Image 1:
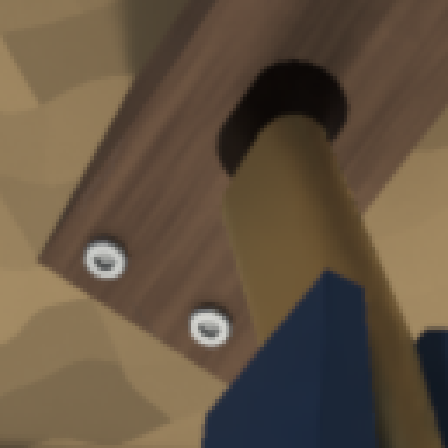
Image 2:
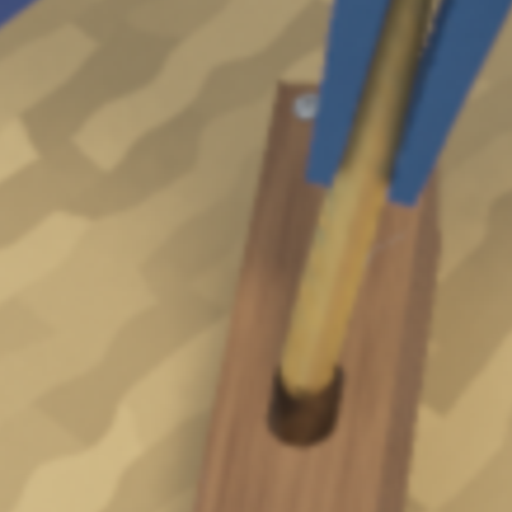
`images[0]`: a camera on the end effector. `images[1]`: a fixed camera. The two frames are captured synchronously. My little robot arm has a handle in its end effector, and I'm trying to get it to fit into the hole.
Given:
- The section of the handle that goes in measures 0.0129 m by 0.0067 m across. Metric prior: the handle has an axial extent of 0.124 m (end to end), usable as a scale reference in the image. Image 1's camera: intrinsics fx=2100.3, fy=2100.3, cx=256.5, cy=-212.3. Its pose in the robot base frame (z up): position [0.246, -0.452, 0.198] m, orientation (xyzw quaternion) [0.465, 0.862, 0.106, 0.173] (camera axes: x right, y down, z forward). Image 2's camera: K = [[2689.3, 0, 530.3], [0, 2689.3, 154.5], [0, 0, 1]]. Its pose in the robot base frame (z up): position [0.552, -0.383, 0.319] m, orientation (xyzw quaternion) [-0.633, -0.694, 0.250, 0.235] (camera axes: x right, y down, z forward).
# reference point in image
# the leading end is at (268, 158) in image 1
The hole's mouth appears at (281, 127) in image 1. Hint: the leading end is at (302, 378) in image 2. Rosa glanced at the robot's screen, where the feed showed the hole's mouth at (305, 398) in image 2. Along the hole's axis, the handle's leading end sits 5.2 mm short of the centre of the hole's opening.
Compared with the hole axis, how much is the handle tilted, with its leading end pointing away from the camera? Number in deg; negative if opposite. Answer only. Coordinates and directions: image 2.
-13

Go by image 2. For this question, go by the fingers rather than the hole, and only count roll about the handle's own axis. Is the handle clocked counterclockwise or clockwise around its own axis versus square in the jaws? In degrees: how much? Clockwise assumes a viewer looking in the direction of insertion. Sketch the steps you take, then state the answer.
Across its leading end, its midline runs from (287, 375) to (317, 382)
Square in the fingers, that would run from (287, 375) to (317, 382)
So it's rolled about 0°
Answer: 0°

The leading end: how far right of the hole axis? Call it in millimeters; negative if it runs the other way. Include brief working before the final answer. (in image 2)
Leading end at (302, 378), hole at (305, 398)
Gap along the axis ≈ 5.2 mm
Pushed straight in, it lands at (305, 401)
Its miss has a component of 0.9 px left
Scale that way ≈ 7.56 px/mm
Offset = 0.9 / 7.56 = 0.1 mm
Answer: -0.1

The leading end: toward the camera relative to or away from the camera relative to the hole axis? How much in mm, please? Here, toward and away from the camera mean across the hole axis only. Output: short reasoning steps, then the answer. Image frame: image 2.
Image 2: leading end at (302, 378), hole at (305, 398)
Image 1: leading end at (268, 158), hole at (281, 127)
Let g be the gap along the axis, d the offset away from image 2's camera, and s the offset to the right in image 2
s ≈ -0.1 mm
In image 2 it looks 2.6 mm out along the axis: 0.58 g + 0.82 d = 2.6
In image 1 it looks 3.1 mm out along the axis: 0.52 g - 0.85 d + 0.01 s = 3.1
Solving: g = 5.2 mm, d = -0.5 mm
Answer: toward, 0.5 mm

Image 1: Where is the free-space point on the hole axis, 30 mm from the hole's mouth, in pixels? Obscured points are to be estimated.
(213, 306)

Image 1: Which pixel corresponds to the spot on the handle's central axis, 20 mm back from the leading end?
(302, 256)

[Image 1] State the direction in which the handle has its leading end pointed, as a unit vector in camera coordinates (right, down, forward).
[-0.14, -0.24, 0.96]

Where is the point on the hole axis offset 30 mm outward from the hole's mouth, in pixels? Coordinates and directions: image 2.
(292, 260)

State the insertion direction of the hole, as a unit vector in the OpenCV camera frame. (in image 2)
[-0.01, 0.64, 0.76]

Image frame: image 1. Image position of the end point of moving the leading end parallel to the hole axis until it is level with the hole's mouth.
(279, 130)

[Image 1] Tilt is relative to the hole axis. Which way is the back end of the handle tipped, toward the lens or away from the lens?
Toward the lens

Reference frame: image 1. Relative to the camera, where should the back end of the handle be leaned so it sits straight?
Away from the camera
